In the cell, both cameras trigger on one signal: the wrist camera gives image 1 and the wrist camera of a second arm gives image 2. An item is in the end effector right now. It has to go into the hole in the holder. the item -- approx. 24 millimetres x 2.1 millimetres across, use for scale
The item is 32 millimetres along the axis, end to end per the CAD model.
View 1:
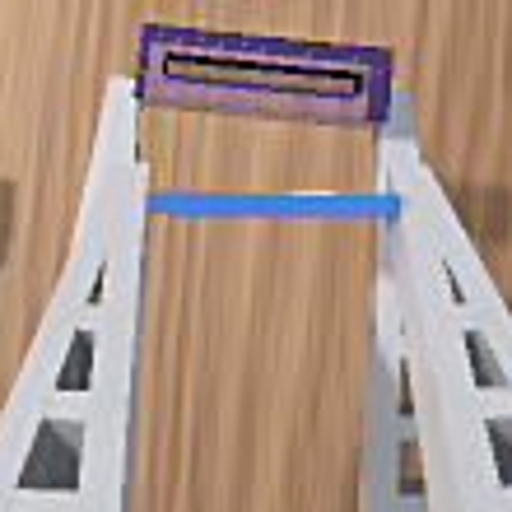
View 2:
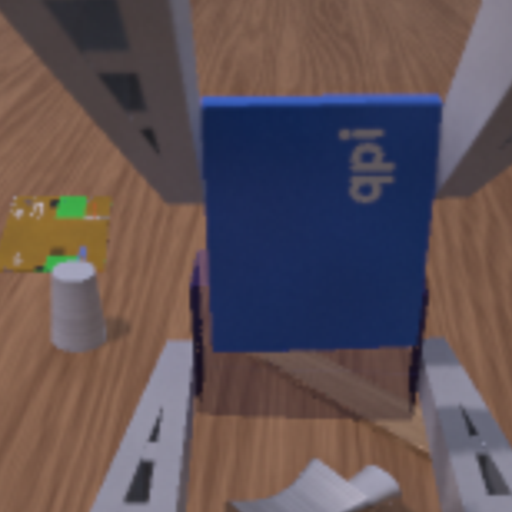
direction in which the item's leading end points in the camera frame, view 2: [-0.01, 0.90, 0.44]
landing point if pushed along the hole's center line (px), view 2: [314, 347]
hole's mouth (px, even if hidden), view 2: [309, 270]
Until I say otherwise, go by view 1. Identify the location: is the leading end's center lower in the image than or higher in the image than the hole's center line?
lower
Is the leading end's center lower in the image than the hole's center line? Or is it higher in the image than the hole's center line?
lower
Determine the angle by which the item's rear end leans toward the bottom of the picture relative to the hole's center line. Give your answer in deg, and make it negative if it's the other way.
0
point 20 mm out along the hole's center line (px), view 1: [273, 58]
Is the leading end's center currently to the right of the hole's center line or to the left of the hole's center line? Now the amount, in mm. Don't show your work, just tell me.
1 mm left
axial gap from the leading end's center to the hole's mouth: 0 mm
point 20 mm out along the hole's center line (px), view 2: [313, 137]
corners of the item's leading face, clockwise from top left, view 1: [158, 188], [359, 190], [359, 207], [158, 206]
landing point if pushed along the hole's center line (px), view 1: [259, 199]
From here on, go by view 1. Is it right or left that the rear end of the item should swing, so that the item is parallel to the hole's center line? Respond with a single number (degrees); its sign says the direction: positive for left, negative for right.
0
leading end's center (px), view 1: [259, 199]
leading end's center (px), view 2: [314, 346]
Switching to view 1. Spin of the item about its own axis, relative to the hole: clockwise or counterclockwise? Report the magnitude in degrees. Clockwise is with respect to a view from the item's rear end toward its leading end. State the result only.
5° counterclockwise
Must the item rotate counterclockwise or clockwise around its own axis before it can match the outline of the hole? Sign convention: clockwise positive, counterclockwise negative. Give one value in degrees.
5
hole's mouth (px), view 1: [264, 73]
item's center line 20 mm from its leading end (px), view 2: [319, 202]
